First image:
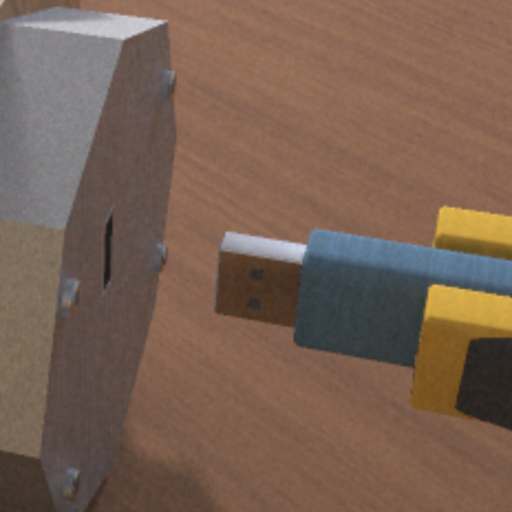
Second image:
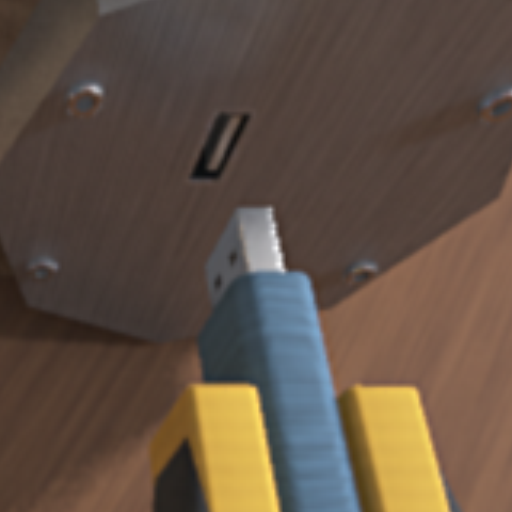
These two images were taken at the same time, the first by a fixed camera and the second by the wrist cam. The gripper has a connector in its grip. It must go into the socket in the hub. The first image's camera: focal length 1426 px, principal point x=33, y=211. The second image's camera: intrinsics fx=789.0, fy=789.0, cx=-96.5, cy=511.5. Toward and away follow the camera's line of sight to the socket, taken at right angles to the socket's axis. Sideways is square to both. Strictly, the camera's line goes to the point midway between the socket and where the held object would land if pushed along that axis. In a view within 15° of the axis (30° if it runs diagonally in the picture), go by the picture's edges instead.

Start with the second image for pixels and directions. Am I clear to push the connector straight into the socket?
Yes. It's lined up and straight, so slide it straight in.
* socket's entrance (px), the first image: x=107, y=253
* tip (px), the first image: x=219, y=272
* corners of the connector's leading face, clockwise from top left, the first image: x=224, y=230, x=219, y=295, x=213, y=314, x=218, y=248
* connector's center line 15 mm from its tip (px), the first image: x=323, y=290
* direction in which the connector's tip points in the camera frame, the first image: [-0.95, -0.16, 0.25]
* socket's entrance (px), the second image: x=218, y=147
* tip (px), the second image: x=235, y=237
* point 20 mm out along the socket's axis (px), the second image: x=238, y=257
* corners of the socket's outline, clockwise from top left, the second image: x=217, y=112, x=252, y=112, x=218, y=180, x=187, y=179
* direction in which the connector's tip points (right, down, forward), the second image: [0.01, -0.93, 0.37]
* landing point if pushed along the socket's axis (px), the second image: x=218, y=147
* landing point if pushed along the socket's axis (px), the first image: x=107, y=253
